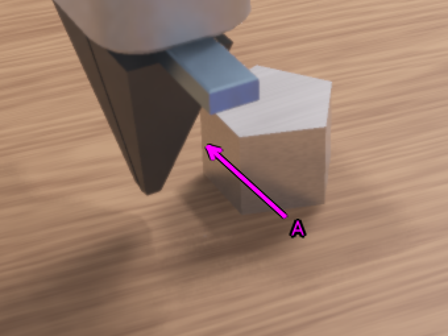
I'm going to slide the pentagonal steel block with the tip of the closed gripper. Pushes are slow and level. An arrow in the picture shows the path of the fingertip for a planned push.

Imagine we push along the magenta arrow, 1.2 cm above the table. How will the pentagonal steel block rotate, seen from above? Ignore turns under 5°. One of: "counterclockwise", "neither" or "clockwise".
clockwise
